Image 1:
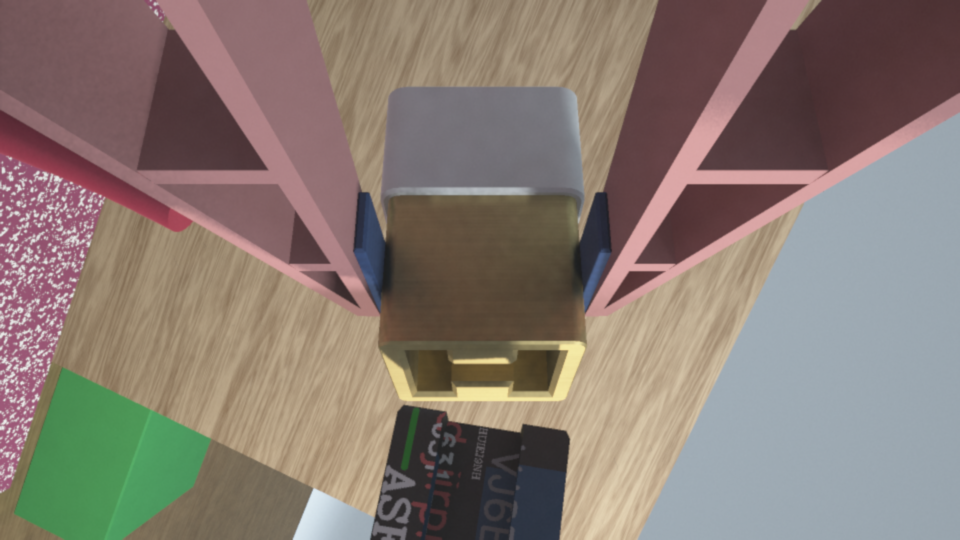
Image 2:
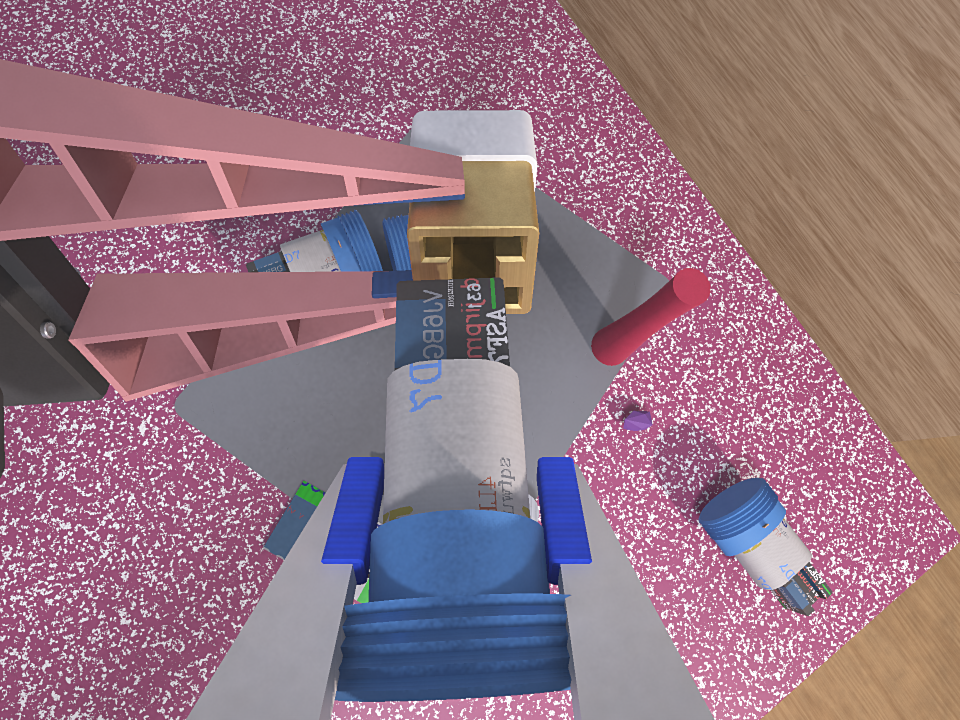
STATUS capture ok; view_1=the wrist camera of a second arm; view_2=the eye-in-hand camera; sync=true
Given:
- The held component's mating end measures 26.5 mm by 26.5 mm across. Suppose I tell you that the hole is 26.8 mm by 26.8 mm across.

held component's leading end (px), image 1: (484, 433)
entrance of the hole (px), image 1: (482, 376)
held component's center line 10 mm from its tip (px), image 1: (474, 494)
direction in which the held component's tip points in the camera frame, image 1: [0.16, -0.90, 0.41]
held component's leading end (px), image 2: (452, 306)
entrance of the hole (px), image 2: (473, 275)
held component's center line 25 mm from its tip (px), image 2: (454, 390)
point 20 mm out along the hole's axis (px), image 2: (474, 329)
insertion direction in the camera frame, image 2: [-0.01, -0.81, 0.59]
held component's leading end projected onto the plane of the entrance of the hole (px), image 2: (452, 274)
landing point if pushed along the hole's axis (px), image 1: (484, 366)
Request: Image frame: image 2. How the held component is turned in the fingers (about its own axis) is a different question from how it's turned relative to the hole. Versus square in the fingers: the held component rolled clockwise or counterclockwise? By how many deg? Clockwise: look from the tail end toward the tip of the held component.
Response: 0°
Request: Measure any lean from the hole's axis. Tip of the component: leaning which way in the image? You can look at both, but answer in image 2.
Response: Left
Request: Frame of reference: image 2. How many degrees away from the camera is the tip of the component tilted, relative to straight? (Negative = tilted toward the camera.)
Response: -9°
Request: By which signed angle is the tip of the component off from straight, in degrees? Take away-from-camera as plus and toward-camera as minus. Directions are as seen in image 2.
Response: -9°
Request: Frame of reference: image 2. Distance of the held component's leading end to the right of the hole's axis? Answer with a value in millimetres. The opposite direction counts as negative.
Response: -5.9
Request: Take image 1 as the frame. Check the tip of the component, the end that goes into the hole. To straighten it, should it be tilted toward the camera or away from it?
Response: Away from it
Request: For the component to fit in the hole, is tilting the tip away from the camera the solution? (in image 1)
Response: Yes
